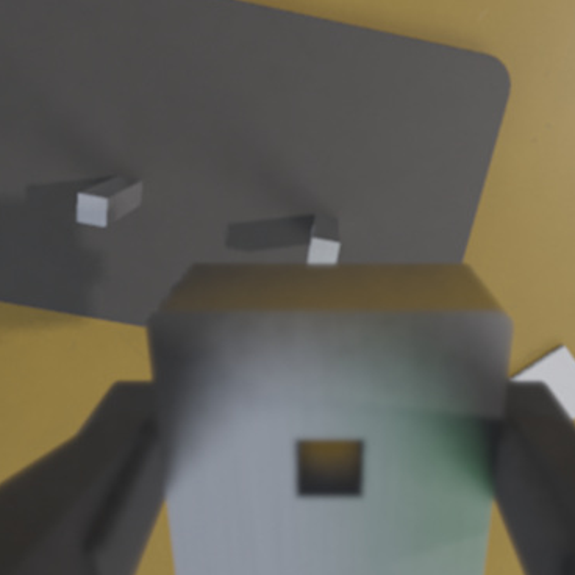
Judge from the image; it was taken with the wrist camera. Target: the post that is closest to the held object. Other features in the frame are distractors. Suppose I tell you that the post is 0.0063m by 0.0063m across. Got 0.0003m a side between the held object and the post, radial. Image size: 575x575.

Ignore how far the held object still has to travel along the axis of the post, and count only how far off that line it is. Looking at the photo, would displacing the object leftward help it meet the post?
Yes
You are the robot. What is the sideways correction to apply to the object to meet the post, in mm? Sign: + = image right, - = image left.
-1.5 mm
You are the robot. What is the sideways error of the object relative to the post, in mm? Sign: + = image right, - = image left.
+1.5 mm
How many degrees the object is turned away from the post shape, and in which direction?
11° counterclockwise
